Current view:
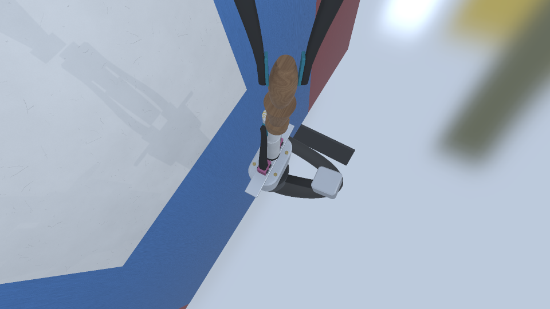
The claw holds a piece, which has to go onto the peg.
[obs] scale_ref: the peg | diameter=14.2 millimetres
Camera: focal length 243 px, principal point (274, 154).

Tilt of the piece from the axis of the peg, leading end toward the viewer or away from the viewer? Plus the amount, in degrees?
0°
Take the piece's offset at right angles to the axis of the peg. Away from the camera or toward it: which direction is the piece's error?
Toward the camera.
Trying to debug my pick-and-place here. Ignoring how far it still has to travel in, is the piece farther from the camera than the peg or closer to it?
Closer
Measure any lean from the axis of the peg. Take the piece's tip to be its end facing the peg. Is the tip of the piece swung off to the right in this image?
No.
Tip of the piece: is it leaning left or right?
Left.
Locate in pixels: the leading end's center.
(276, 124)
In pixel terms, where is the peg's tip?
(270, 115)
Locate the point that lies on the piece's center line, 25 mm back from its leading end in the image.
(278, 110)
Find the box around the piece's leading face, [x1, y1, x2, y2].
[265, 114, 288, 135]
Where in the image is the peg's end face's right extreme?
(279, 115)
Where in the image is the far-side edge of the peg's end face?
(270, 107)
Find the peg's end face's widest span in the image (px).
17 px
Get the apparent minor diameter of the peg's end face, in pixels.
16 px
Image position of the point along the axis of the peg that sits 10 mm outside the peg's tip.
(270, 109)
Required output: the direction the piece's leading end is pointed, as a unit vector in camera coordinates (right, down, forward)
[-0.05, 0.28, 0.96]
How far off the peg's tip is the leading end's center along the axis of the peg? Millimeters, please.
1.3 mm
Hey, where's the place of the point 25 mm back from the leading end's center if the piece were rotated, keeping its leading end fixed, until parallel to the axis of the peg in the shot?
(277, 110)
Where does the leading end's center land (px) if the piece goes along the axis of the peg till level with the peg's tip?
(276, 125)
